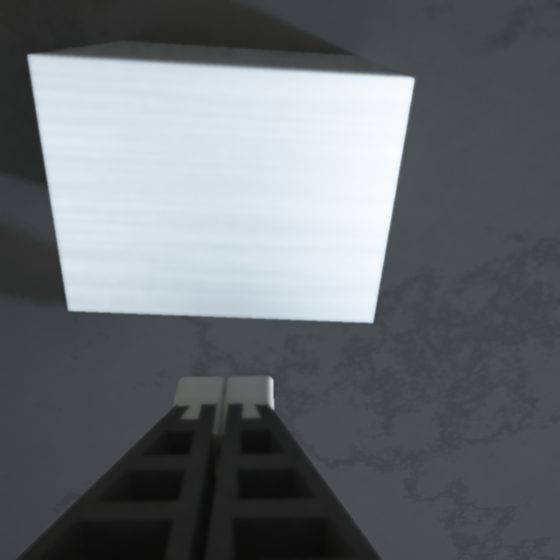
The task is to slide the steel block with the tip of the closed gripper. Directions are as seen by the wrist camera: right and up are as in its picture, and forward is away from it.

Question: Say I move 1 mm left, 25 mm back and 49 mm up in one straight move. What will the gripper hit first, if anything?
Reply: The steel block

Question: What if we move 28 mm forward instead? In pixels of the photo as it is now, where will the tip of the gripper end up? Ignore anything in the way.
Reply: (238, 374)
